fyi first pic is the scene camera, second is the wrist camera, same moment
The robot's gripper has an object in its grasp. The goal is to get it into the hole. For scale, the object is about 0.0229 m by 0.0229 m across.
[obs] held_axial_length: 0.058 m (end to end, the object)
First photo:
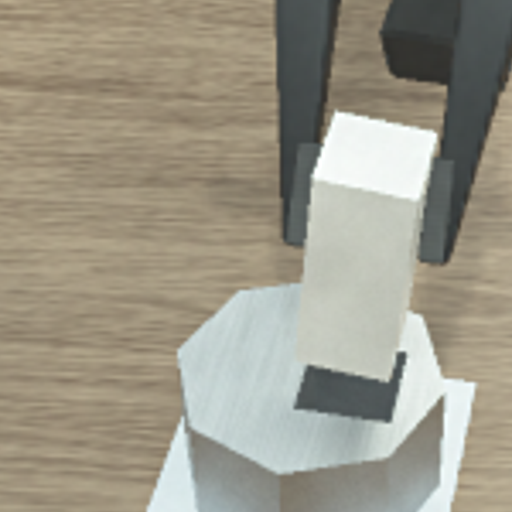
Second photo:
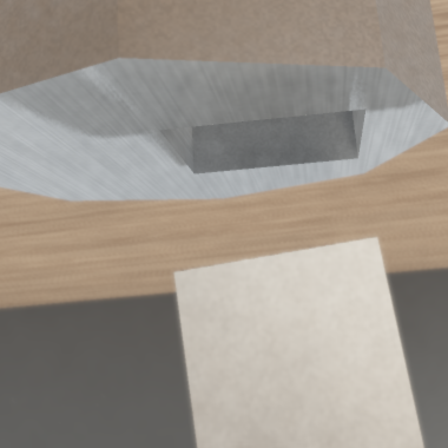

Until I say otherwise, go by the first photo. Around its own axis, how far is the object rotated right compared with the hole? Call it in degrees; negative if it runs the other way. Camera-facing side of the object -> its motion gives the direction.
-1
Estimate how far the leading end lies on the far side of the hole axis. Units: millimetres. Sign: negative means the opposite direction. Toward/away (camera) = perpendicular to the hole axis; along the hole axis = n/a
-0.3
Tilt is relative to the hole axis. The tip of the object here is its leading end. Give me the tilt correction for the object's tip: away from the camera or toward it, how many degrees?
Toward the camera, 2°
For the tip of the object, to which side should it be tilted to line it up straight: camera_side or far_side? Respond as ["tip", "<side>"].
["tip", "camera_side"]
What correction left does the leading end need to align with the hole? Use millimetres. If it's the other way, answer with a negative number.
0.0
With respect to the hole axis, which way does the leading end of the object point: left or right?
Left
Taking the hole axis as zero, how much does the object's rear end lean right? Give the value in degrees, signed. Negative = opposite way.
5
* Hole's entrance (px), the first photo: [351, 380]
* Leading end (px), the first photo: [351, 337]
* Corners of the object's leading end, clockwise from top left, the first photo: [316, 294], [407, 314], [389, 382], [294, 361]
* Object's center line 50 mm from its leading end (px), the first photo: [372, 182]
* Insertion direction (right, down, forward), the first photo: [-0.03, 0.72, 0.70]
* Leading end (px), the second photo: [279, 263]
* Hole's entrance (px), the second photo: [269, 145]
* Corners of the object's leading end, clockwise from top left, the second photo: [173, 271], [377, 236], [364, 256], [203, 284]
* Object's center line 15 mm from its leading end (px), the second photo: [302, 390]
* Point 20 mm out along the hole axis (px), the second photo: [282, 302]
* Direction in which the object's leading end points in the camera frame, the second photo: [-0.16, -0.94, 0.32]
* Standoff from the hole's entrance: 15.2 mm
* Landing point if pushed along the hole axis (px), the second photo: [269, 146]
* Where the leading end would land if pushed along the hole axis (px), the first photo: [351, 380]
